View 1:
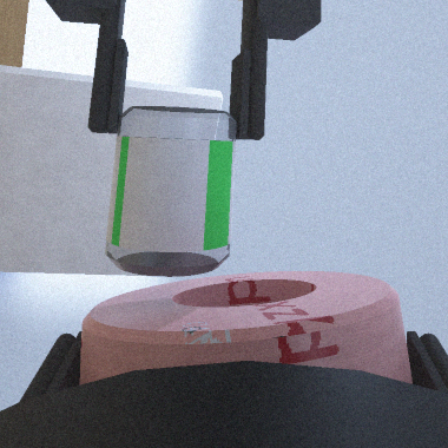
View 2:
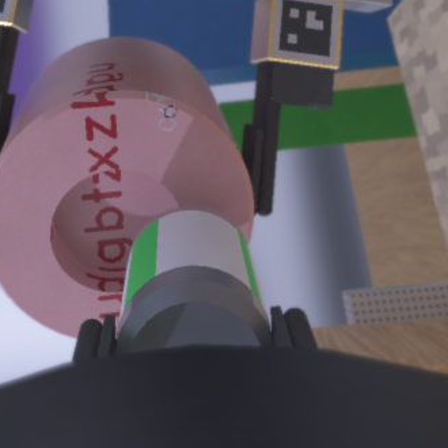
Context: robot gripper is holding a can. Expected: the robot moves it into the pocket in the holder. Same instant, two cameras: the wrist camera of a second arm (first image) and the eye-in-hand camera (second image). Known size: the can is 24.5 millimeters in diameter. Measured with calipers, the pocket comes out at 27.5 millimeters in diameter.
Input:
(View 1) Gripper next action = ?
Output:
Tilt the can's tail end 5.9° to the left and 7.2° away from the viewer, pivoting on its leading end. Shift the can 14.6 mm to the right and 2.5 mm toward the viewer. Then push it straight in.
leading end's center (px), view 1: (167, 262)
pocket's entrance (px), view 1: (244, 291)
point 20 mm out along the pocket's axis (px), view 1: (237, 181)
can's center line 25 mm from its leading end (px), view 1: (177, 132)
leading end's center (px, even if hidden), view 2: (190, 261)
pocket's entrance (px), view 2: (117, 231)
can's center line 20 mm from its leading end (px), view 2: (193, 327)
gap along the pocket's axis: 5.9 mm
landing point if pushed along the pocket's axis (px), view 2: (186, 242)
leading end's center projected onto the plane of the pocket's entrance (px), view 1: (168, 296)
